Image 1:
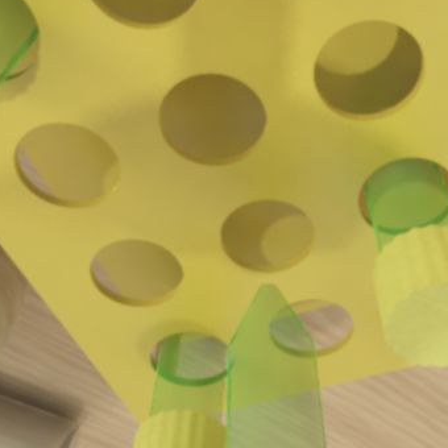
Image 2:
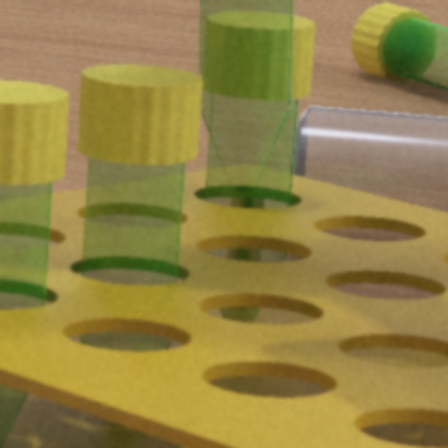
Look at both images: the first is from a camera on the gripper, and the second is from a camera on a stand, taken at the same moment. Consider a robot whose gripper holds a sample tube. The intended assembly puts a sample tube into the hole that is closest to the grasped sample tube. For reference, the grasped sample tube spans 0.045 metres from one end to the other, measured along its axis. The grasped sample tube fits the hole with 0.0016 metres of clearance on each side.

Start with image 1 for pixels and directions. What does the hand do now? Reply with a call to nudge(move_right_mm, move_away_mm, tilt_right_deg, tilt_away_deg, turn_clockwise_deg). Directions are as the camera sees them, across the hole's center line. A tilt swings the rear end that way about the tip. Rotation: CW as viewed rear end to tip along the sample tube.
nudge(0.0, -4.3, -2, -2, 0)
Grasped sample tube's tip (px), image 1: (268,290)
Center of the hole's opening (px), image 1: (267,237)
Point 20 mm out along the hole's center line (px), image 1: (268,336)
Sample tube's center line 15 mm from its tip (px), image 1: (272,374)
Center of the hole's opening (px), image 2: (254,248)
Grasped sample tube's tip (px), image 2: (243,188)
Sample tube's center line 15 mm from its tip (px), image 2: (245,77)
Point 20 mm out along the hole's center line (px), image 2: (264,100)
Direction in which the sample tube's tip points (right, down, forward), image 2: [0.01, 0.96, 0.28]
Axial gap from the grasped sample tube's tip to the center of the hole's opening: 7.2 mm
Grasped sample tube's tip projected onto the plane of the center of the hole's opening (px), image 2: (239,241)
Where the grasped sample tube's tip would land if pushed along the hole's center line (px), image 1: (267,257)

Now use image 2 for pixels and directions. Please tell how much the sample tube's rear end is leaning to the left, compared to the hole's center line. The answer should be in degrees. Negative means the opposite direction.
+3.0

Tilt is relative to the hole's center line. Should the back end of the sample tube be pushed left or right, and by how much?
Right, 3.0°

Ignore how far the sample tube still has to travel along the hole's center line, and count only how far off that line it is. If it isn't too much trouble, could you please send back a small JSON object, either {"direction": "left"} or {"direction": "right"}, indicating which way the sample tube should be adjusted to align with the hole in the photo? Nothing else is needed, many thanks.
{"direction": "right"}

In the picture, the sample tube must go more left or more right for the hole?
More right
